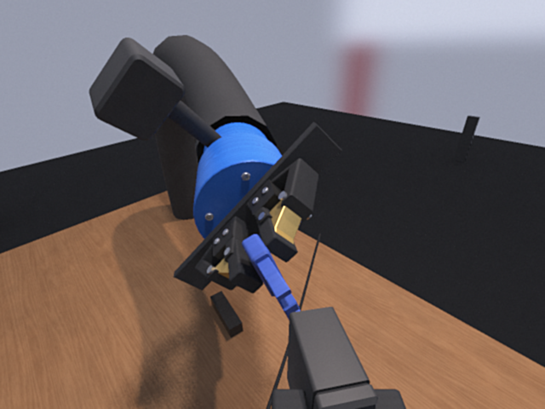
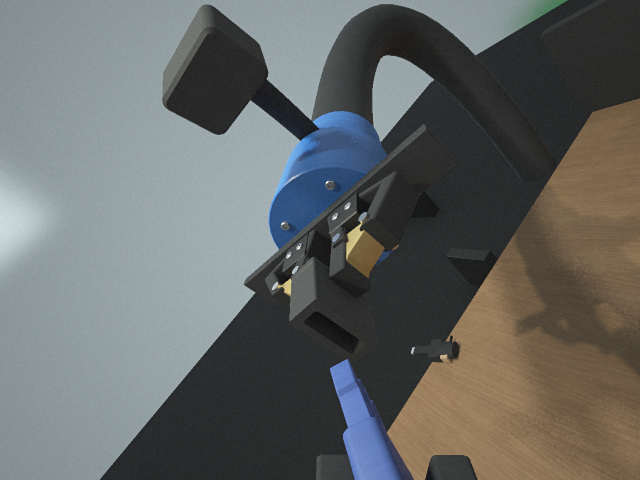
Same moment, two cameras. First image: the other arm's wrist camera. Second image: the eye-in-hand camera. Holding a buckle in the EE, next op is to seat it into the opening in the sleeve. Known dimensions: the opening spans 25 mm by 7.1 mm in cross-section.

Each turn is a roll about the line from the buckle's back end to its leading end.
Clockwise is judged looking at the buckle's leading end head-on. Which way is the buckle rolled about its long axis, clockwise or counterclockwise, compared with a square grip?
Clockwise
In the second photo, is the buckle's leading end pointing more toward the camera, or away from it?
Away
